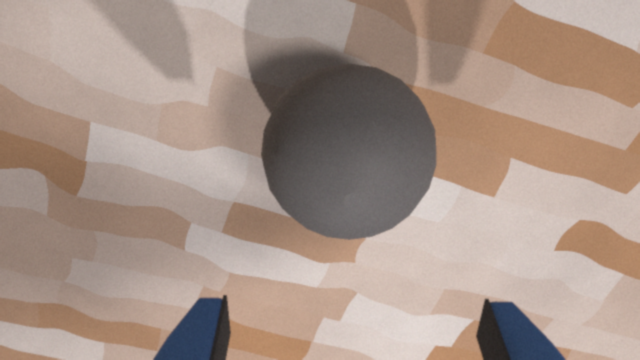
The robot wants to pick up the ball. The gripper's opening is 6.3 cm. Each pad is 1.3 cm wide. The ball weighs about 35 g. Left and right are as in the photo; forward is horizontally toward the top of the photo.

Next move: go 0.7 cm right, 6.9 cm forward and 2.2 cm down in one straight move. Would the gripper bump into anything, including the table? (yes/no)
no
